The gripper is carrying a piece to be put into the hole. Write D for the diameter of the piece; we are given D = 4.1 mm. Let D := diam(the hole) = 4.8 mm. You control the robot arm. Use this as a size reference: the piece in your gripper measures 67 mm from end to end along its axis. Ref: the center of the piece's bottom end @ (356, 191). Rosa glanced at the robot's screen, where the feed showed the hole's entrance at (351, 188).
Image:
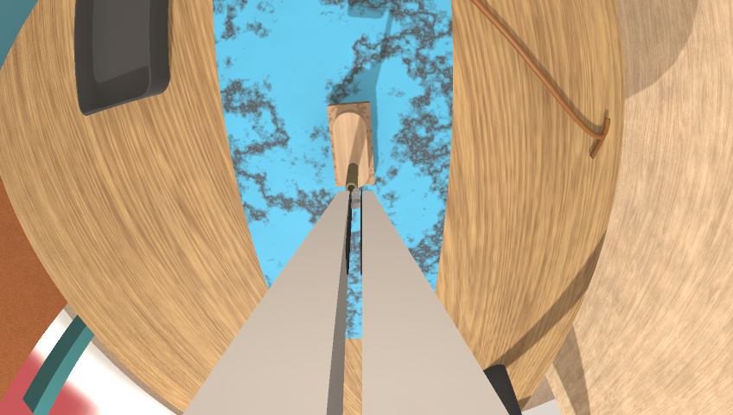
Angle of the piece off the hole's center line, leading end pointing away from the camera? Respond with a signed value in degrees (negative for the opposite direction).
19.2
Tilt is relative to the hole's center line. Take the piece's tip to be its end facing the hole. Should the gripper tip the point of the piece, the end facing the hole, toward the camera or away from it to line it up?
Toward the camera
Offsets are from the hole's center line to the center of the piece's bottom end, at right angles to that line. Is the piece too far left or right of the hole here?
right
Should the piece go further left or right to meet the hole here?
left
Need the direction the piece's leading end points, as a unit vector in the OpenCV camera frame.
[-0.02, -0.15, 0.99]
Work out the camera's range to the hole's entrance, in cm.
17.4 cm
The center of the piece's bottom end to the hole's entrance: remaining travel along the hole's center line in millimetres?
2.7 mm
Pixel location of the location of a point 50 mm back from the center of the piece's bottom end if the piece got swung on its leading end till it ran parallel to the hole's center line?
(354, 235)
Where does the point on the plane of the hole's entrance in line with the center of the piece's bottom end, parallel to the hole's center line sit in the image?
(356, 189)
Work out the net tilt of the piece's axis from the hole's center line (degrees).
19.2 deg
